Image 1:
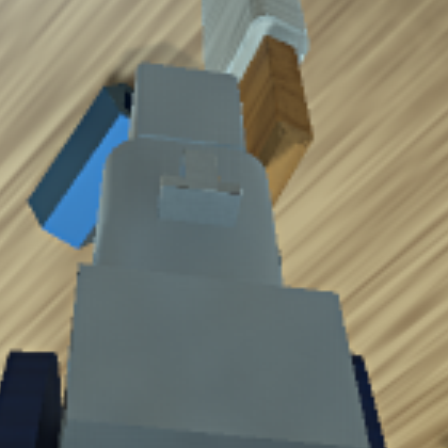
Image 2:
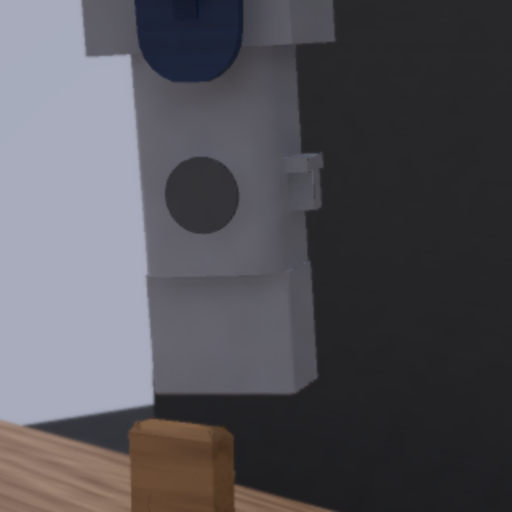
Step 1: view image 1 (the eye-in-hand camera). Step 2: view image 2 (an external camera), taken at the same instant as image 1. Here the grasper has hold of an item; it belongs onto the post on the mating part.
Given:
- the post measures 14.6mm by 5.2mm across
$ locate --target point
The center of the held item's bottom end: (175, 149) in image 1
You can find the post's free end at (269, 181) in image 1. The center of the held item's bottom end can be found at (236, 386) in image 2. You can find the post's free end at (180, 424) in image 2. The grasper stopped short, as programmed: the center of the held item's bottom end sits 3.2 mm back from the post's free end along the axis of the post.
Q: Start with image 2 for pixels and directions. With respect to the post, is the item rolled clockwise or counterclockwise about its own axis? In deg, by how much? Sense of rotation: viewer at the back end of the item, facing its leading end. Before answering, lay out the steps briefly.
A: Across its leading end, its midline runs from (167, 386) to (307, 386)
Matched to the post, that would run from (178, 382) to (298, 390)
So it's rolled about 17° counterclockwise
=> Counterclockwise, 17 degrees
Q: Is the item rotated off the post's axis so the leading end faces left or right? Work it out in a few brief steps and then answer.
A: Leading end at (236, 386)
30 mm back along its center line: (222, 177)
If it were straight, that would be at (232, 176)
The difference has a component of 10.0 px left
At about 7.11 px/mm, that's 10.0 / 7.11 = 1.4 mm
Its back end leans asin(1.4 / 30) = 3° that way, so its leading end points right
=> Right
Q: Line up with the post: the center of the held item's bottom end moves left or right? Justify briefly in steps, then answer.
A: Leading end at (236, 386), post at (180, 424)
Gap along the axis ≈ 3.2 mm
Pushed straight on, it lands at (237, 408)
Its miss has a component of 57.4 px right
Scale that way ≈ 7.1 px/mm
Offset = 57.4 / 7.1 = 8.1 mm
=> Left
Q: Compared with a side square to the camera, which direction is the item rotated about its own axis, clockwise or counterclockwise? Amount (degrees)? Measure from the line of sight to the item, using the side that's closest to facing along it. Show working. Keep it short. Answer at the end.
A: Across its leading end, its midline runs from (167, 386) to (307, 386)
Square to the camera, that would run from (163, 391) to (310, 381)
So it's rolled about 19° clockwise
=> Clockwise, 19 degrees
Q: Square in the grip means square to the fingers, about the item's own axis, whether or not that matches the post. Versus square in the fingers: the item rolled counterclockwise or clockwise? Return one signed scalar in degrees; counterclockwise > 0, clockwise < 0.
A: -8
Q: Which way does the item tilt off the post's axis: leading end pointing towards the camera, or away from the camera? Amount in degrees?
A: Away, 1 degree
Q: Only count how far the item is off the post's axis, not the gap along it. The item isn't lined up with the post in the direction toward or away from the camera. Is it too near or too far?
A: Too far
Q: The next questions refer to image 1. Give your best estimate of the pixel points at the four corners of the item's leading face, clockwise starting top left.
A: (137, 60), (239, 74), (208, 229), (116, 218)
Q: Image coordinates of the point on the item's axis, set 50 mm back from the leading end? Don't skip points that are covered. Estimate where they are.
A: (183, 426)
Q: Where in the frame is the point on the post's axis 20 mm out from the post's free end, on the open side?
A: (280, 264)
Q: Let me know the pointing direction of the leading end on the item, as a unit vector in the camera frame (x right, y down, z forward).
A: [-0.02, -0.67, 0.74]
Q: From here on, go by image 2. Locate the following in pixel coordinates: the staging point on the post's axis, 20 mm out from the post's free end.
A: (176, 280)
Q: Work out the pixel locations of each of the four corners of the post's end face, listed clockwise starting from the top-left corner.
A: (133, 422), (150, 417), (228, 426), (211, 431)
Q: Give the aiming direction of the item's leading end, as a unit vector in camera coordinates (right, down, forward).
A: [0.06, 0.98, 0.19]
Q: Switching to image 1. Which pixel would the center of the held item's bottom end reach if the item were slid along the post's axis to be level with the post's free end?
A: (175, 137)
